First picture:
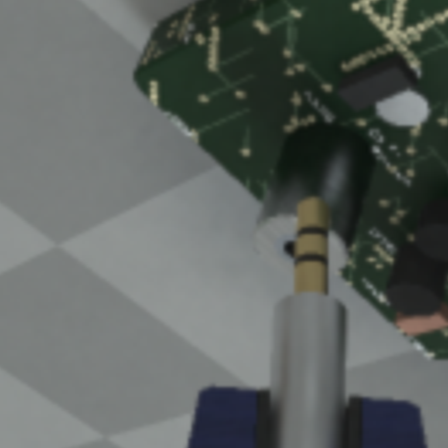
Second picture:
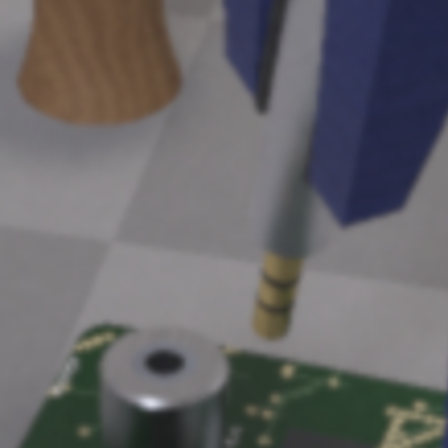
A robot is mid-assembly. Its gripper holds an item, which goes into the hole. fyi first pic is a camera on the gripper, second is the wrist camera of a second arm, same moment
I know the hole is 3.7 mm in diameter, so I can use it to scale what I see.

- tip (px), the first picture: (313, 204)
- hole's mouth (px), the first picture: (298, 250)
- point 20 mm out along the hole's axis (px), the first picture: (252, 393)
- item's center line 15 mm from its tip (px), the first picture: (309, 320)
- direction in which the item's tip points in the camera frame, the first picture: [0.07, -0.85, 0.52]
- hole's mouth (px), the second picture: (164, 362)
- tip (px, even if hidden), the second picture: (269, 329)
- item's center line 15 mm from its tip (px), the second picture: (292, 218)
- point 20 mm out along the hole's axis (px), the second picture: (165, 181)
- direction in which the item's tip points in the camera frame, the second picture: [-0.05, 0.63, 0.77]
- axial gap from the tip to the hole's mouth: 0.8 mm
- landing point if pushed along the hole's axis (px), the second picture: (269, 336)
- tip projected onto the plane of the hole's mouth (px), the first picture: (315, 198)
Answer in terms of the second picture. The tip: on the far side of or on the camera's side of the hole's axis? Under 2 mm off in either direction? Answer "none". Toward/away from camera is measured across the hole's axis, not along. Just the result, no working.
far side
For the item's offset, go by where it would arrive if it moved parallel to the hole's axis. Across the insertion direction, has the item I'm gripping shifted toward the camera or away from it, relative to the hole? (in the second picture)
It has shifted away from the camera.
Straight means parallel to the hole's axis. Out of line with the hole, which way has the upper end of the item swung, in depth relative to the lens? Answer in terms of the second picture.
Toward the lens
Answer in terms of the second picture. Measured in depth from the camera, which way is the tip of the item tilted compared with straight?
Away from the camera
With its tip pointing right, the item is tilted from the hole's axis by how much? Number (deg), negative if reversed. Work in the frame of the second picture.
-5.9
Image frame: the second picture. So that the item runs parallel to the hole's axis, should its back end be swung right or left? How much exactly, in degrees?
5.9° left
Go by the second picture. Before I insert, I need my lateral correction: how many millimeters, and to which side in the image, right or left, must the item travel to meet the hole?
9.4 mm, left
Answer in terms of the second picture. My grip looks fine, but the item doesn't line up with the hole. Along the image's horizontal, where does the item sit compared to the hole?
To the right of it.
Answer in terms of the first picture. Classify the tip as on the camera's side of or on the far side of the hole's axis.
camera's side
